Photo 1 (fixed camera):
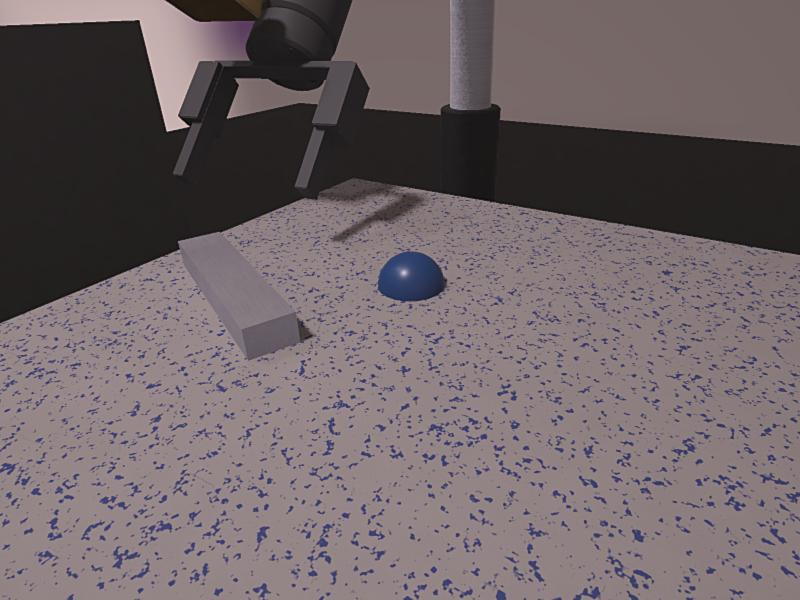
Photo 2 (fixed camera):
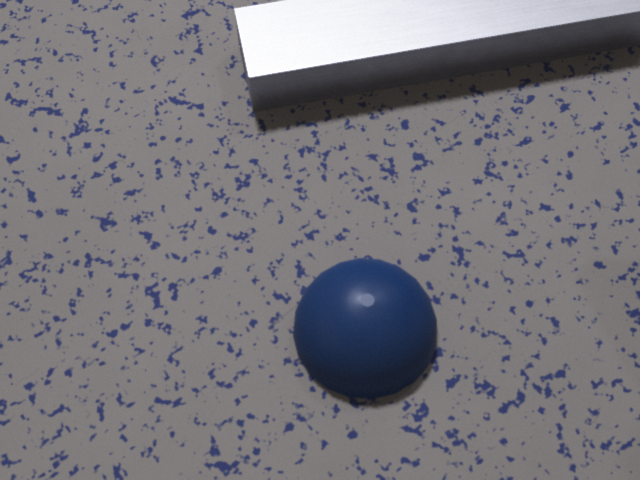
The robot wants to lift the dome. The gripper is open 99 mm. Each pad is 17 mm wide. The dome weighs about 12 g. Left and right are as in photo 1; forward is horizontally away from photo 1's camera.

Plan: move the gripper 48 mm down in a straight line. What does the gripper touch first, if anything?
The table
